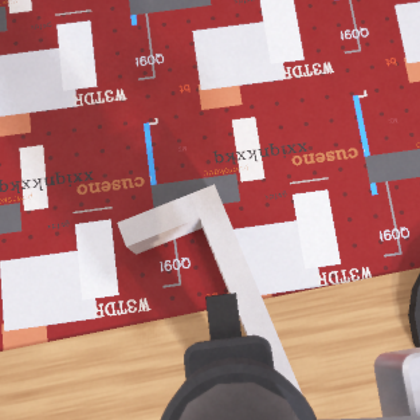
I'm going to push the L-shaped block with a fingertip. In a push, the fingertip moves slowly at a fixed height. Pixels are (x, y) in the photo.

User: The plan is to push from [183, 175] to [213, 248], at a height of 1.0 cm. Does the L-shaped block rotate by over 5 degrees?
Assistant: No.
